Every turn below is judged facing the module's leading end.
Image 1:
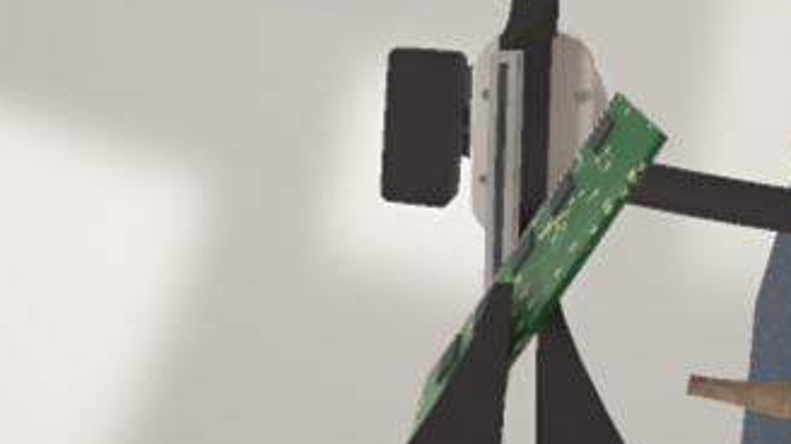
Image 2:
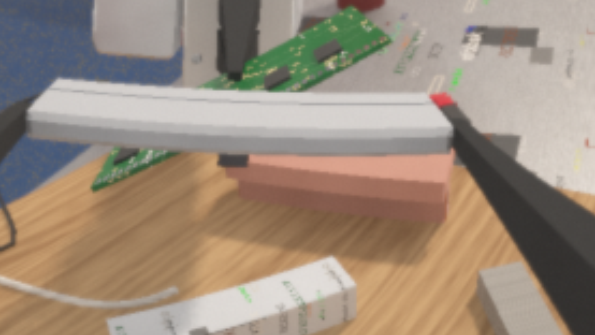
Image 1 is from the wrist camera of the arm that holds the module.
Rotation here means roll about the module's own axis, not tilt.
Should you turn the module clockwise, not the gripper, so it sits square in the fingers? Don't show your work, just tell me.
yes
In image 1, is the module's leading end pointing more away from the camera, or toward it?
away
